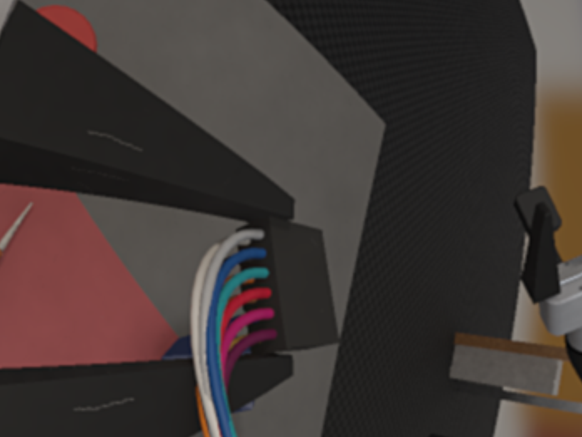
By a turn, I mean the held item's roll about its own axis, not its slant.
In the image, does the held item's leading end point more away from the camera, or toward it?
Away
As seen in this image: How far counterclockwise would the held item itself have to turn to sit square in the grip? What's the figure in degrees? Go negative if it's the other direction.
-11
